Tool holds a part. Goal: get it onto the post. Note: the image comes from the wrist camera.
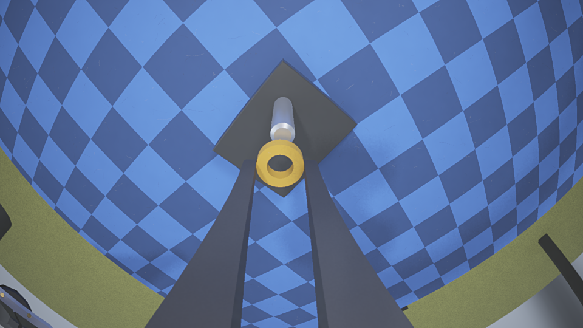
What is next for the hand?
Swing the part's tail end 2° to the far side, pivoting on its leading end. Move the part 1.1 mm right and 13.4 mm to the near side. Then guide it straight on.
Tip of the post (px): (282, 135)
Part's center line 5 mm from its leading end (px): (280, 164)
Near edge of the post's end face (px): (282, 127)
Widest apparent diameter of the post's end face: 18 px
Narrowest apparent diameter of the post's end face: 16 px
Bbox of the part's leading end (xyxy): [257, 139, 302, 180]
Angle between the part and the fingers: 5°
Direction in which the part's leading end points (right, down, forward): [-0.03, -0.46, 0.89]
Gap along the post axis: 3.2 mm
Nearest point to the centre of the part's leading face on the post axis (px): (282, 138)
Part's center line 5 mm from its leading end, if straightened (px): (280, 165)
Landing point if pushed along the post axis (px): (280, 157)
